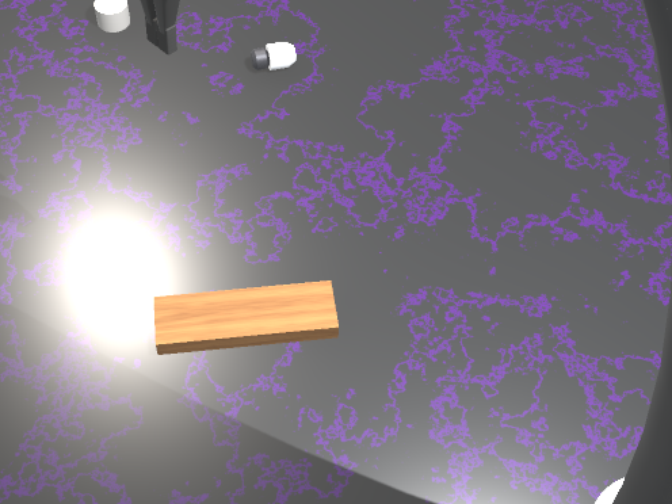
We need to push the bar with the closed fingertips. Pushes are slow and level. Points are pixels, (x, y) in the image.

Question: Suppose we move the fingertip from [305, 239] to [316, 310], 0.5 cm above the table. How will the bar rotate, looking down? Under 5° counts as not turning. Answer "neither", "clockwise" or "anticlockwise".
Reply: clockwise
